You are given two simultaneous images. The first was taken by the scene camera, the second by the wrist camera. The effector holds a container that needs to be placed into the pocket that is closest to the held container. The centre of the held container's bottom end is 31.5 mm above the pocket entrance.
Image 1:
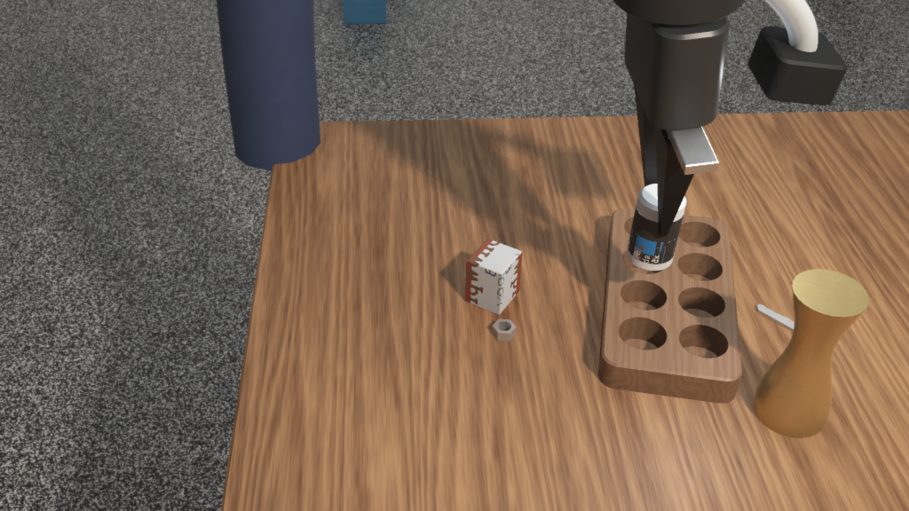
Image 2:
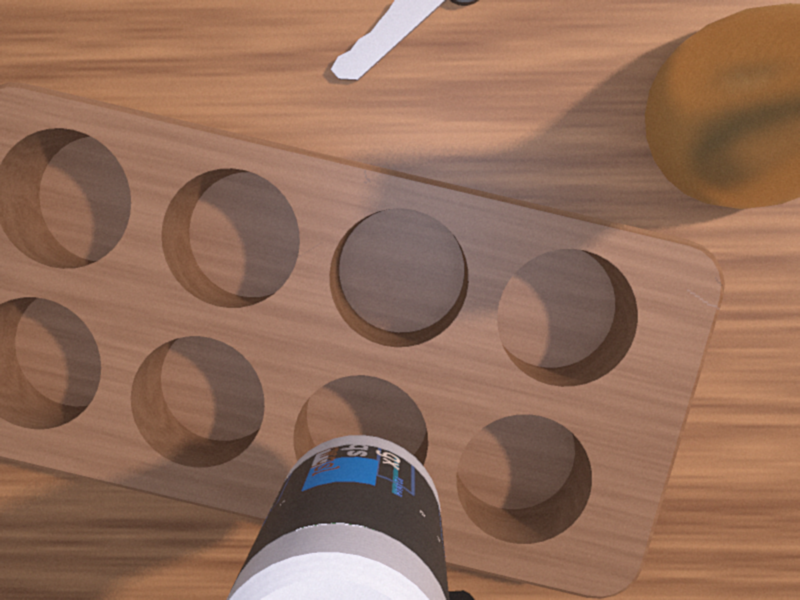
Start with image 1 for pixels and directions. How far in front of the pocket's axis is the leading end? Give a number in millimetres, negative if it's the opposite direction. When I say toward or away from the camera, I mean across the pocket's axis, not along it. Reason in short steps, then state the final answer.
Image 1: leading end at (648, 258), pocket at (643, 294)
Image 2: leading end at (359, 510), pocket at (360, 441)
Let g be the gap along the axis, d the offset away from image 1's camera, and s the offset to the right in image 1
s ≈ -0.9 mm
In image 1 it looks 22.4 mm out along the axis: 0.77 g + 0.64 d = 22.4
In image 2 it looks 2.9 mm across the axis (right is positive): -1.0 d + 0.07 s = 2.9
Solving: g = 31.6 mm, d = -3.0 mm
Answer: +3.0
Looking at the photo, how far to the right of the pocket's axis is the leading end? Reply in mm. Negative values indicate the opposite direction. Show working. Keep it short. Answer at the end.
Leading end at (648, 258), pocket at (643, 294)
Gap along the axis ≈ 31.5 mm
Pushed straight in, it lands at (641, 297)
Its miss has a component of 1.4 px to the left
Scale that way ≈ 1.62 px/mm
Offset = 1.4 / 1.62 = 0.9 mm
Answer: -0.9
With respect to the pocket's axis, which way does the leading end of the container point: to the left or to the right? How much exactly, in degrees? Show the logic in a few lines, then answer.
Leading end at (648, 258)
30 mm back along its center line: (657, 219)
If it were straight, that would be at (656, 218)
The difference has a component of 1.3 px to the right
At about 1.73 px/mm, that's 1.3 / 1.73 = 0.8 mm
Its rear end leans asin(0.8 / 30) = 2° that way, so its leading end points to the left
Answer: left, 2 degrees
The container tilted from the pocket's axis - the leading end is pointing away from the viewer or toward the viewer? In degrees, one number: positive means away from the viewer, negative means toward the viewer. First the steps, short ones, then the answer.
Leading end at (648, 258)
30 mm back along its center line: (657, 219)
If it were straight, that would be at (656, 218)
The difference has a component of 0.3 px toward the viewer
At about 0.98 px/mm, that's 0.3 / 0.98 = 0.3 mm
Its rear end leans asin(0.3 / 30) = 1° that way, so its leading end points away from the viewer
Answer: +1
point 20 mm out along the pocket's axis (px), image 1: (648, 270)
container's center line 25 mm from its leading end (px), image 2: (346, 581)
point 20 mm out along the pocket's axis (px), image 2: (351, 475)
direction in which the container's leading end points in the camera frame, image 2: [0.02, -0.11, 0.99]
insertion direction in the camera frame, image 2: [0.03, -0.13, 0.99]
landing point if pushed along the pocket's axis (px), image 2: (372, 449)
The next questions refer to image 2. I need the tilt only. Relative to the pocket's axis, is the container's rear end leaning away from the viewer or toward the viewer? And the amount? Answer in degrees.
toward, 1 degree
